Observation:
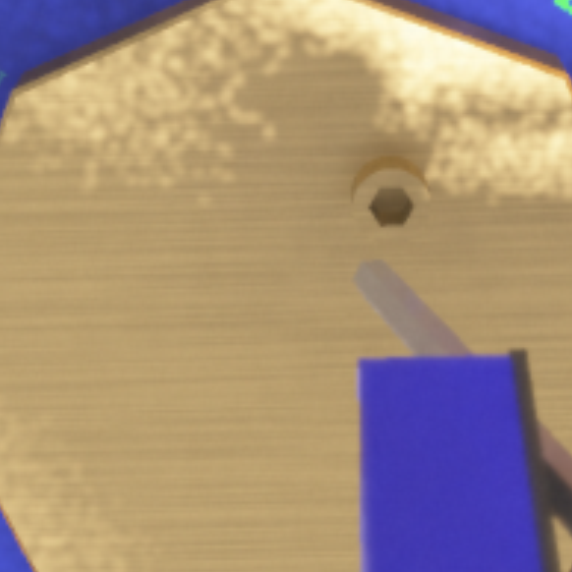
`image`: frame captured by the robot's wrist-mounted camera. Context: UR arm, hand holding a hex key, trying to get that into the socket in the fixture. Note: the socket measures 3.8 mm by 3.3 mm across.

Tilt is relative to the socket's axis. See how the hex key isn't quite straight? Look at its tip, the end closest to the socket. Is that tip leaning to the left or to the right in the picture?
Left
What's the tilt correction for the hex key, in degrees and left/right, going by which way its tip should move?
12.6° right
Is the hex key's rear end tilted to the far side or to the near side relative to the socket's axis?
near side
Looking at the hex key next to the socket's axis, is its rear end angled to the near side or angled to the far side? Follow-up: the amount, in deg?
near side, 1.8 deg
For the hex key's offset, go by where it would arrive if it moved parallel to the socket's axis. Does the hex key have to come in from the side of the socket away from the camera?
Yes
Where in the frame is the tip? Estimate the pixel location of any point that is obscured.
(372, 277)
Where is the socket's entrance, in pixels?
(391, 206)
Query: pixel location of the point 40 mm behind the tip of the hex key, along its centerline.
(542, 463)
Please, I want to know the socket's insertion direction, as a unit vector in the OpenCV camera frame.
[0.00, -0.23, 0.97]
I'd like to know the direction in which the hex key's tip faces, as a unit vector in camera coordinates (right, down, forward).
[-0.21, -0.17, 0.96]
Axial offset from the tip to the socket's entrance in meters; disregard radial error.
0.011 m
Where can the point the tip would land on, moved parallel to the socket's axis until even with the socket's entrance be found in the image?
(368, 234)
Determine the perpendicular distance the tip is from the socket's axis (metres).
0.003 m
